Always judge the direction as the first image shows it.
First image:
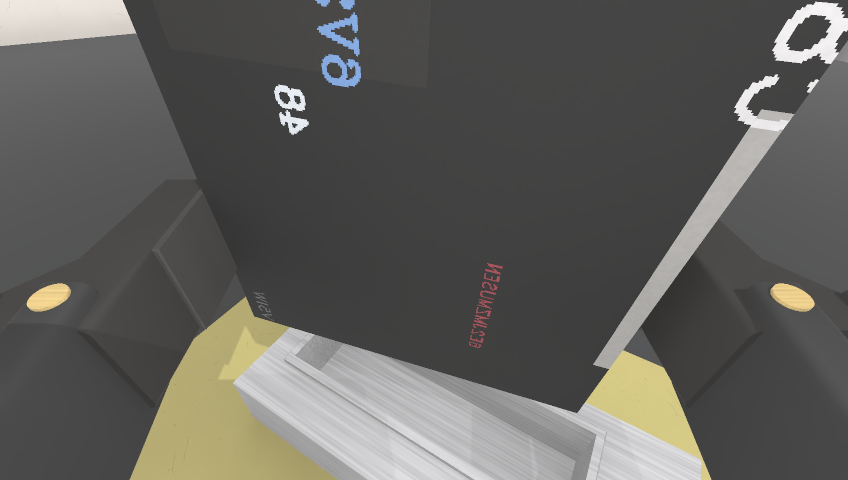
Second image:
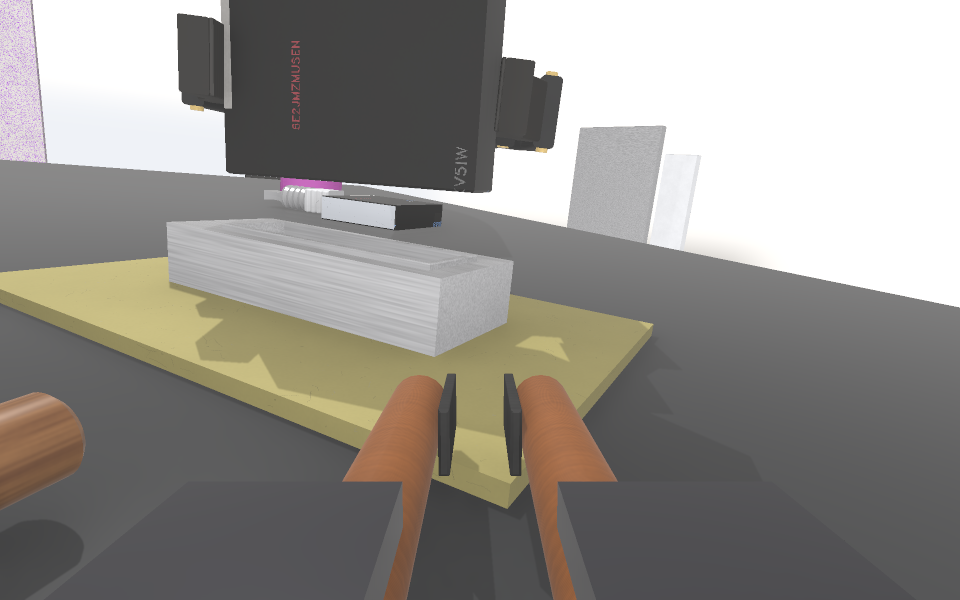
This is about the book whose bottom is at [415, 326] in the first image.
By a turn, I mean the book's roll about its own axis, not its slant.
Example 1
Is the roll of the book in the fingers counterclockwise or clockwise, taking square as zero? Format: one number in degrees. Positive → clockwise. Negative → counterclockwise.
+17
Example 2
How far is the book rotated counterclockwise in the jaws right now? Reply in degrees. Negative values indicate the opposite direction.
-17
